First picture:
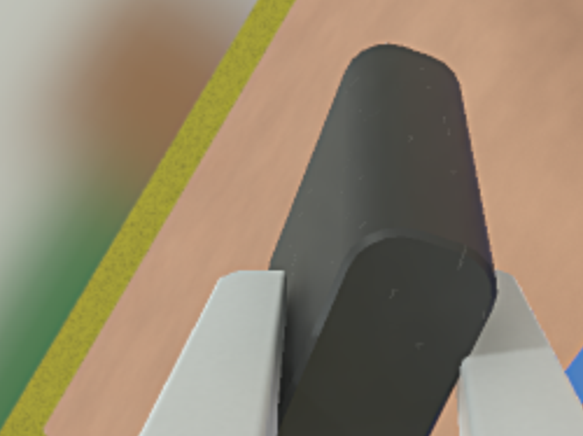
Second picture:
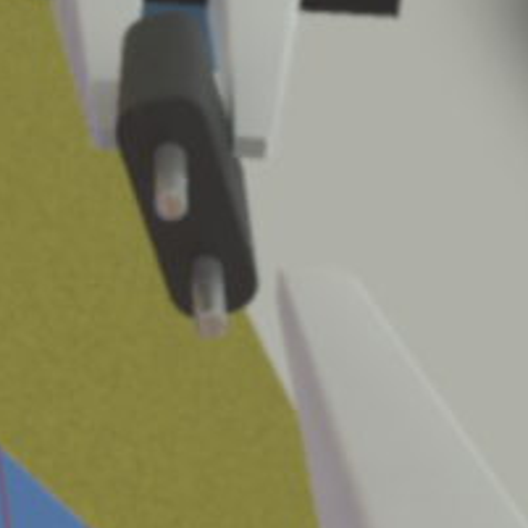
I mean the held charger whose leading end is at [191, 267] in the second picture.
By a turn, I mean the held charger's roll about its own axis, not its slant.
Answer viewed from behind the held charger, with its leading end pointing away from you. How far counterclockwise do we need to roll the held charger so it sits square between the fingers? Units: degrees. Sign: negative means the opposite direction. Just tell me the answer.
20.9
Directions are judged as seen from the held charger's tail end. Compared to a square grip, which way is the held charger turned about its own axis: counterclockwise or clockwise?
clockwise
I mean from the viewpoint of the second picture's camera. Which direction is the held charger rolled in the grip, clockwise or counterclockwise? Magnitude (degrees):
20.9° counterclockwise
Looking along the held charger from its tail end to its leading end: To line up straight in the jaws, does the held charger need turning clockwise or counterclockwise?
counterclockwise
